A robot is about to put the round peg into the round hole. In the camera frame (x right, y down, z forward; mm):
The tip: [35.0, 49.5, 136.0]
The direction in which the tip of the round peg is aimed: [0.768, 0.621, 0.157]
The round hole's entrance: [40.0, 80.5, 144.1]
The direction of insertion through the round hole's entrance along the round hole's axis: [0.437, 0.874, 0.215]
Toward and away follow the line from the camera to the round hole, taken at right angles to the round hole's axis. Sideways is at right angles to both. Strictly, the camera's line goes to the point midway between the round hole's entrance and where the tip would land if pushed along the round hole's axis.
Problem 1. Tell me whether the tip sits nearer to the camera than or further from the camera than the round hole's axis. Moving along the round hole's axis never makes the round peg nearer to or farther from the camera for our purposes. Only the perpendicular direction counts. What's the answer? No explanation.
Nearer
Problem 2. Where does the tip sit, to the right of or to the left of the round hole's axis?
Right
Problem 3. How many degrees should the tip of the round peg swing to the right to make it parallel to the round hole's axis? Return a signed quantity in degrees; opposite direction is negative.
-24
